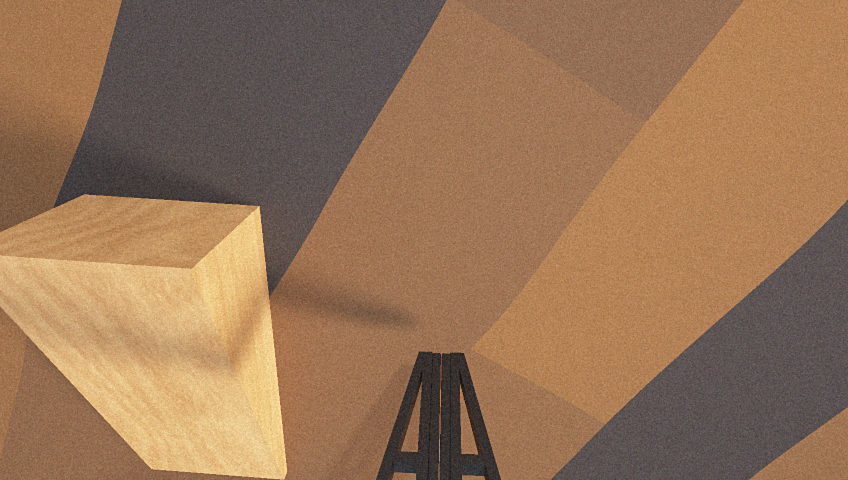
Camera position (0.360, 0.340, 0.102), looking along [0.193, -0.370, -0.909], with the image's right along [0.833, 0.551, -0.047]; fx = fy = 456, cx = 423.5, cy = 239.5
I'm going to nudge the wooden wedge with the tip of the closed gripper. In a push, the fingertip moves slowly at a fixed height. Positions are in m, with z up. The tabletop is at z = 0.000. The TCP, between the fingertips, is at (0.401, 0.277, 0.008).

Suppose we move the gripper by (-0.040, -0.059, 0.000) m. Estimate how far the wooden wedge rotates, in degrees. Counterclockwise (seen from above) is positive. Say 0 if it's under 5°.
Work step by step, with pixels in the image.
The push goes from (441, 357) to (209, 426).
In the image, it goes mostly left.
The center of mass is at (171, 340). Projected to the push's height, it's at (177, 333).
The push's line passes below the center of mass.
Pushing left, below the center of mass, turns it clockwise.
Answer: -27

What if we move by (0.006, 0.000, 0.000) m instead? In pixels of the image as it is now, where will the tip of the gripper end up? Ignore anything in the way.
(459, 367)
